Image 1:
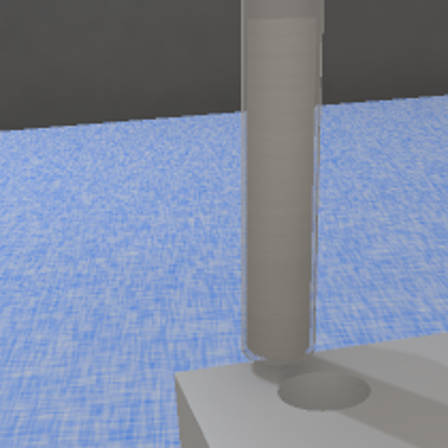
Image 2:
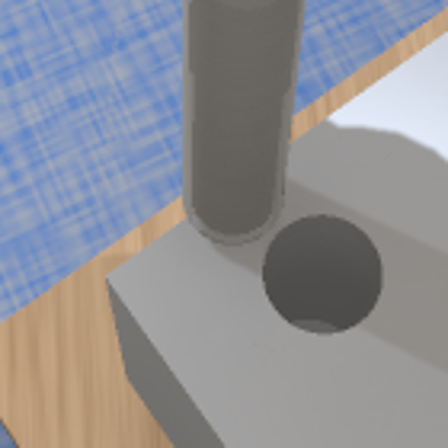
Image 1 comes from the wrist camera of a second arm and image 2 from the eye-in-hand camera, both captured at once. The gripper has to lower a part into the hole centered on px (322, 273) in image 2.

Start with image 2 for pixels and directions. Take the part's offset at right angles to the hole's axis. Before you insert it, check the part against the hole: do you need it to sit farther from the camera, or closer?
Closer

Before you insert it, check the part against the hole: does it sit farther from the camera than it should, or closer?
Farther

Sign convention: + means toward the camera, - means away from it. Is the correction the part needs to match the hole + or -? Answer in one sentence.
The correction is +.

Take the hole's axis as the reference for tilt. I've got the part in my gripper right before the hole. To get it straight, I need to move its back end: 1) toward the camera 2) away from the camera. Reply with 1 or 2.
1

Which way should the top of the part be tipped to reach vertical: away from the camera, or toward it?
toward

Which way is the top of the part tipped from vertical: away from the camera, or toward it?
away

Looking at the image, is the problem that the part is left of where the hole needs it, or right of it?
It's left of it.
